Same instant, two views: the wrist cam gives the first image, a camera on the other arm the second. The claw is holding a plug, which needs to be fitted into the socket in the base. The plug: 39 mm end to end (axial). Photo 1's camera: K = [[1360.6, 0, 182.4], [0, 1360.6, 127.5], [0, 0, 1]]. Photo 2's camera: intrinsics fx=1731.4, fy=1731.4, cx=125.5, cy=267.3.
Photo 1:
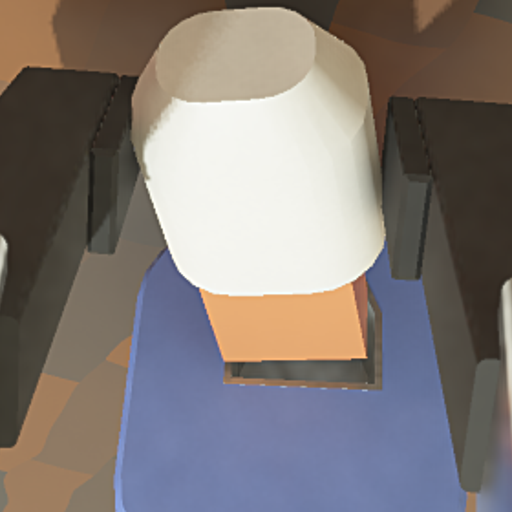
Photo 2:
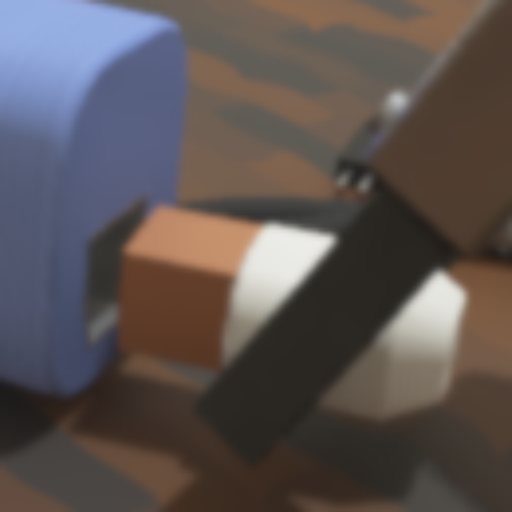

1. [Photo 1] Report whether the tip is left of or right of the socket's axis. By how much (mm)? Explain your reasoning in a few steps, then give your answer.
Tip at [297, 303], socket at [304, 322]
Gap along the axis ≈ 2.5 mm
Pushed straight in, it lands at [297, 316]
Its miss has a component of 6.7 px left
Scale that way ≈ 9.32 px/mm
Offset = 6.7 / 9.32 = 0.7 mm
Answer: left, 0.7 mm
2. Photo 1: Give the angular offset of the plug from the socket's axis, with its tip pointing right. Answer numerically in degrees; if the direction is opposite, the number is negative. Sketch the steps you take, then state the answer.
Tip at [297, 303]
30 mm back along its center line: [251, 119]
If it were straight, that would be at [298, 118]
The difference has a component of 47.3 px left
At about 11.12 px/mm, that's 47.3 / 11.12 = 4.3 mm
Its back end leans asin(4.3 / 30) = 8° that way, so its tip points right
Answer: 8
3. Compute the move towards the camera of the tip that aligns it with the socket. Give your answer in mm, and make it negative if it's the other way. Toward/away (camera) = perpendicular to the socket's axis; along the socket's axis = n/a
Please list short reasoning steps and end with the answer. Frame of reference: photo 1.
Photo 1: tip at [297, 303], socket at [304, 322]
Photo 2: tip at [135, 280], socket at [114, 272]
Let g be the gap along the axis, d the offset away from photo 1's camera, and s the offset to the right in photo 1
s ≈ -0.7 mm
In photo 1 it looks 2.0 mm out along the axis: 0.54 g + 0.84 d = 2.0
In photo 2 it looks 2.7 mm out along the axis: 0.93 g + 0.18 d - 0.32 s = 2.7
Solving: g = 2.5 mm, d = 0.8 mm
Answer: 0.8
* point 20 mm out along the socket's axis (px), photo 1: [305, 209]
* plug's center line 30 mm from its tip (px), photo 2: [379, 331]
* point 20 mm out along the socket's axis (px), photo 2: [267, 315]
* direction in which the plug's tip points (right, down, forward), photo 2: [-0.95, -0.20, 0.24]
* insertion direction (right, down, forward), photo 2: [-0.90, -0.25, 0.36]
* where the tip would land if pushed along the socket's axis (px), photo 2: [116, 275]
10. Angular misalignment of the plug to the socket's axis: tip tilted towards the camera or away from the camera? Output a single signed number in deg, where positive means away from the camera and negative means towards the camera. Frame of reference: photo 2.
-7
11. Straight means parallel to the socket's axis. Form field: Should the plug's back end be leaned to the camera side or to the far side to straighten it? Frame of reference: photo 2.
The back end should be leaned 7° to the camera side.
